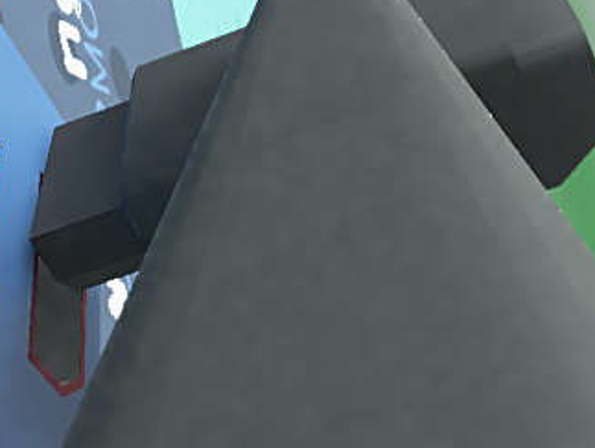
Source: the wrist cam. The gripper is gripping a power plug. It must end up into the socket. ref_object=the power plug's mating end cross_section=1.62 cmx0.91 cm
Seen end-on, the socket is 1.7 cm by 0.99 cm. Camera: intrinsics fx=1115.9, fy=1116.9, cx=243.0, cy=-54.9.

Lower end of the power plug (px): [62, 215]
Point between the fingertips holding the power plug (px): [352, 61]
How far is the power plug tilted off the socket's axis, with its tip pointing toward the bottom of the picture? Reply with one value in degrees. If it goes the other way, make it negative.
4
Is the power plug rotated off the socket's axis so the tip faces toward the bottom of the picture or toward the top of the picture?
Down
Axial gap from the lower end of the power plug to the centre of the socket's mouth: 0.6 mm
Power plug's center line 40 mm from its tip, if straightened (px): [480, 107]
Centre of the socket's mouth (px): [60, 291]
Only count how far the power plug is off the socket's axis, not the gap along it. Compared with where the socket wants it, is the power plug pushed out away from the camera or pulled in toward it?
Pushed out
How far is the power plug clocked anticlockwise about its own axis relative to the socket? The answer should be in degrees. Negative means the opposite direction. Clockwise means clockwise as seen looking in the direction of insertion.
-15
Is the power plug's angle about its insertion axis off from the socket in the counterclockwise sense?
No.
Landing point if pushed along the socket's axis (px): [56, 216]
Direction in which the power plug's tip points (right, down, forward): [-0.92, 0.35, 0.15]
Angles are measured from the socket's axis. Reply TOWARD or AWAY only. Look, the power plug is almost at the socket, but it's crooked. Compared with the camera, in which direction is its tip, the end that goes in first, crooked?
AWAY
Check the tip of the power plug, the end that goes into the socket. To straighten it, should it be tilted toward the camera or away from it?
Toward the camera
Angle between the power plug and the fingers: 91 deg
